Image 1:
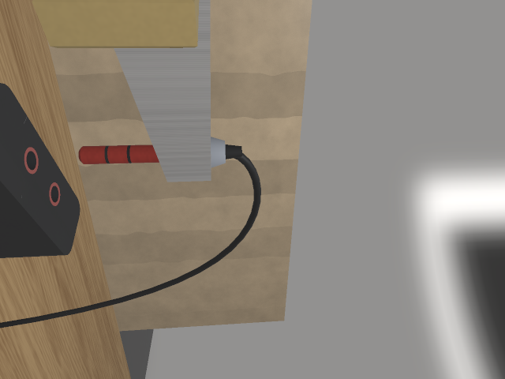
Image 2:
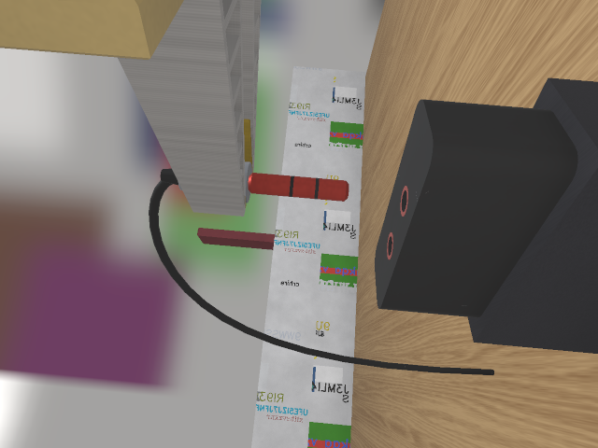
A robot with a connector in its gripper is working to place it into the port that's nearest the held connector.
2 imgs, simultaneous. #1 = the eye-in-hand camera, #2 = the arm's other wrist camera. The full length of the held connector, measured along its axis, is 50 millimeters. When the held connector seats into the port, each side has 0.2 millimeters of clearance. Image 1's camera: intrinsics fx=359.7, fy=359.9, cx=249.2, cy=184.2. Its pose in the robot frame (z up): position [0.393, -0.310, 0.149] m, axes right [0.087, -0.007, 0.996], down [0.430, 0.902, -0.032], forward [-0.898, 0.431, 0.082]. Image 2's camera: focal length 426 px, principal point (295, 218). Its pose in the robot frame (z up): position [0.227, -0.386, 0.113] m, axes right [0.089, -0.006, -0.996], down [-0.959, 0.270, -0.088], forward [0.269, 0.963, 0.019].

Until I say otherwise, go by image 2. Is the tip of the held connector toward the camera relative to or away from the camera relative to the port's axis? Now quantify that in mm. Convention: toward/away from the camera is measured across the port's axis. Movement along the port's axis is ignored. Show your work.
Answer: Image 2: tip at (348, 191), port at (404, 201)
Image 1: tip at (80, 155), port at (31, 160)
Let g be the gap along the axis, d the offset away from image 2's camera, and s the offset downward in image 2
s ≈ -1.5 mm
In image 2 it looks 16.7 mm out along the axis: 0.97 g + 0.22 d = 16.7
In image 1 it looks -1.4 mm across the axis (down is positive): 1.0 d - 0.03 s = -1.4
Solving: g = 17.5 mm, d = -1.4 mm
Answer: 1.4 mm toward
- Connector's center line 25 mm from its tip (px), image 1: (153, 153)
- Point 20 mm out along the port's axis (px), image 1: (90, 159)
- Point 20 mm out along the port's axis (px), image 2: (338, 195)
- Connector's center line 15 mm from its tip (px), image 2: (298, 187)
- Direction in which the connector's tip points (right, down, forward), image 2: [1.00, 0.09, -0.02]
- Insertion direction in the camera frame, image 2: [1.00, 0.09, -0.02]
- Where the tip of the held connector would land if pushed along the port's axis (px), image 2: (405, 196)
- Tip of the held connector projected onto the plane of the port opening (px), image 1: (28, 156)
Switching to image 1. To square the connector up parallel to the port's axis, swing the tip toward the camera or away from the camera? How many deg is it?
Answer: 0 degrees
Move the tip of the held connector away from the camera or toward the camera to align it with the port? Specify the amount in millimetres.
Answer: 1.5 mm away
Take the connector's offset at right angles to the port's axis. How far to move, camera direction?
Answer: 1.5 mm away from the camera.
